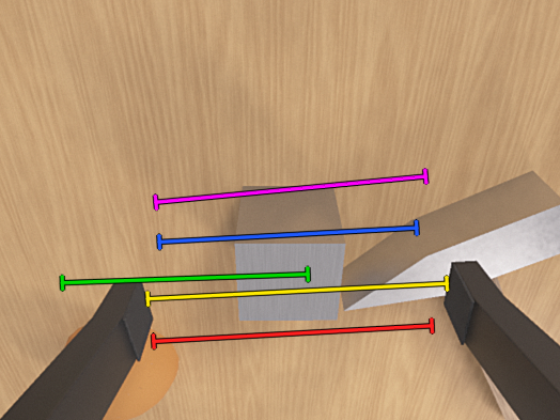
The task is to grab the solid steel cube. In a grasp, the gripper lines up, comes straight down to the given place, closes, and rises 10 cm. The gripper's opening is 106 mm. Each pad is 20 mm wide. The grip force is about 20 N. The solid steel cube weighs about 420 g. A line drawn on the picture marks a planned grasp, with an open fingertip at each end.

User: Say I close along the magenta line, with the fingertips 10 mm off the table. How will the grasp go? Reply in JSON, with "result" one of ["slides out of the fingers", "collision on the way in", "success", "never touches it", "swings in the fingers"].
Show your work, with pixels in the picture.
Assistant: Open fingertips: (155, 202) and (425, 176)
Way in: clear.
The fingers overlap it by 28 mm from their tips.
Width at the pads: 38 mm
Once gripped, the pads press on it head-on.
Weight: about 420 g
Center of mass: (288, 250), 18 mm horizontally from the middle of where it's gripped
The pads can hold that.
Answer: {"result": "success"}
